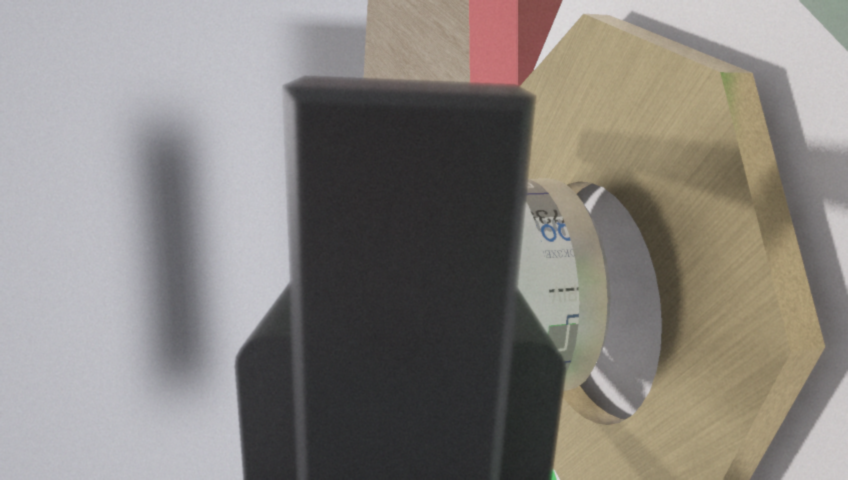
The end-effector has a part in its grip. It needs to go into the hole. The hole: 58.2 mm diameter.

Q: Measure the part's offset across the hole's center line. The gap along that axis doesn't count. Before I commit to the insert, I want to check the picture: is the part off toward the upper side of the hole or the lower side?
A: It's off toward the upper side in the picture.
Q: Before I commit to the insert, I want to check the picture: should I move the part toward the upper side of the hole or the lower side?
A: Move it toward the lower side in the picture.
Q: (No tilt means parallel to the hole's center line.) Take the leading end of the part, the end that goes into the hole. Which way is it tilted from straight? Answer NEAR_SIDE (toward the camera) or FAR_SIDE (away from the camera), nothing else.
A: NEAR_SIDE
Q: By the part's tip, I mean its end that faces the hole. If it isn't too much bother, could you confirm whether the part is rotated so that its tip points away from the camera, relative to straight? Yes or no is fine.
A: No
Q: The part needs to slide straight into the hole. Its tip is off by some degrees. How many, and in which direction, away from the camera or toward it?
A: 2 degrees, toward the camera.
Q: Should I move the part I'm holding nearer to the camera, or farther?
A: I should move it farther.
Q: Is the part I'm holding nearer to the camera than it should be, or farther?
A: It's nearer than it should be.
